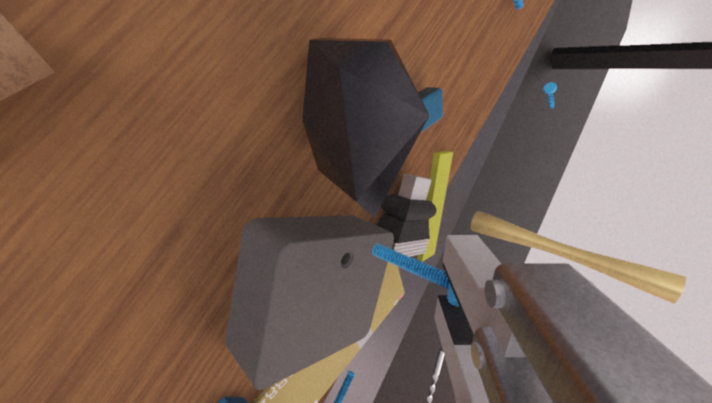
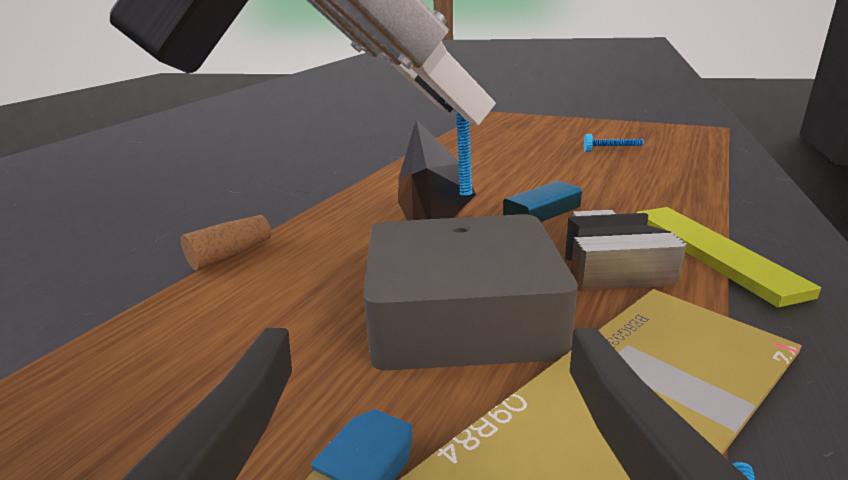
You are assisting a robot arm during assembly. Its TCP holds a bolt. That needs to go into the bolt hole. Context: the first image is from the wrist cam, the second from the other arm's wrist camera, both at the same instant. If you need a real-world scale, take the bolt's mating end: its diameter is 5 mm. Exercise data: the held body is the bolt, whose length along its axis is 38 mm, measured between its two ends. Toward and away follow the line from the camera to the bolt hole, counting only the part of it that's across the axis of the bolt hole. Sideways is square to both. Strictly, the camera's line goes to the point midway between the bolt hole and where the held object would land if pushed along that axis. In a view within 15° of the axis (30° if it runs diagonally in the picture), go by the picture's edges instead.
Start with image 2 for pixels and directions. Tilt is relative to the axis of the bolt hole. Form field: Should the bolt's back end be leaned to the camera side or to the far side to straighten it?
The back end should be leaned 4° to the camera side.

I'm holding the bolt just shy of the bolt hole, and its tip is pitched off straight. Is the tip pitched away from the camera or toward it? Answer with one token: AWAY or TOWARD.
TOWARD

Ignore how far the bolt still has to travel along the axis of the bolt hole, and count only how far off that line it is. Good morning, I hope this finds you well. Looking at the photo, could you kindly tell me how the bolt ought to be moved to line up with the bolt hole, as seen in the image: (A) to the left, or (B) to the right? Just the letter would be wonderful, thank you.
A

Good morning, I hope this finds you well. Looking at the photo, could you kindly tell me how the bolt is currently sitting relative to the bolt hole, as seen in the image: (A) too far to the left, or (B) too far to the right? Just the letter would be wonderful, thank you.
B

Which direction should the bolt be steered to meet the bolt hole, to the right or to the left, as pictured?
It should be steered to the left.

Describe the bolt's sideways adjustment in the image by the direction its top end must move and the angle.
Right, 2°

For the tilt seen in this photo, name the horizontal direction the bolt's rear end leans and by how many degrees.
Left, 2°

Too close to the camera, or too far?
Too far.

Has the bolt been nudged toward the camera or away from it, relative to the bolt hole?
Away from it
